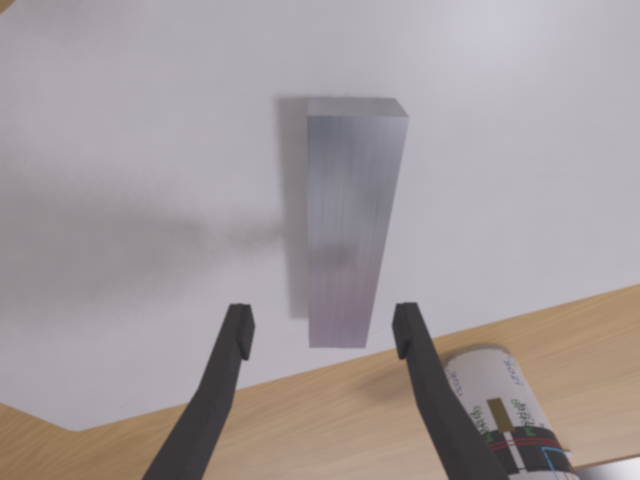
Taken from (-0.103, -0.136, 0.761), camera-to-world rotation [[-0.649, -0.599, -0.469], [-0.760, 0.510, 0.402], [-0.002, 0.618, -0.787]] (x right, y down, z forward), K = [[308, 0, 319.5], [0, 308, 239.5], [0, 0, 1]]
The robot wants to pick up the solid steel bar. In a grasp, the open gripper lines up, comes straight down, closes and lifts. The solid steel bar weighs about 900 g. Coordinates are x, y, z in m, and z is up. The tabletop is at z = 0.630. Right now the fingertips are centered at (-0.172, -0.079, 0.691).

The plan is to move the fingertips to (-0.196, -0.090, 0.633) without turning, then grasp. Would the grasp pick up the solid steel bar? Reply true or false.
false
